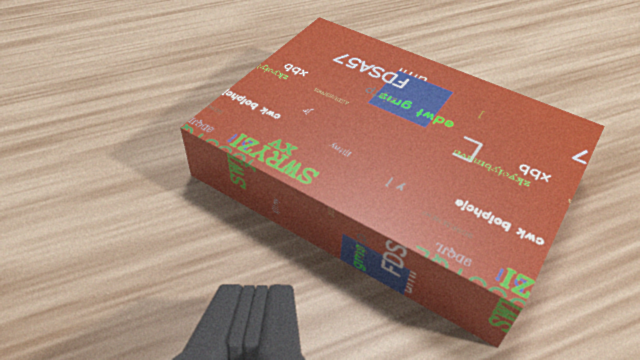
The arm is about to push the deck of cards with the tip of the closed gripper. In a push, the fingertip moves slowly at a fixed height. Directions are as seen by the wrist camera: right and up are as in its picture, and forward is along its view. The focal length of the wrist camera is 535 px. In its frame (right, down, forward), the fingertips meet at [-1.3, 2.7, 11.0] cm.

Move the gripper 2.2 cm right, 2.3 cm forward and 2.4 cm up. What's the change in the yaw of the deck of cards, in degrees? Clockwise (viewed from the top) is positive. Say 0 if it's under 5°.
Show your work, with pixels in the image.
The push goes from [256, 310] to [354, 190].
In the image, it goes mostly up.
The center of mass is at [391, 151]. Projected to the push's height, it's at [392, 147].
The push's line passes through the center of mass.
Pushing up, through the center of mass, slides it with almost no turn.
Answer: 0

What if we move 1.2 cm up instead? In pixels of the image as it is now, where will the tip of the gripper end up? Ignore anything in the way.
[256, 253]
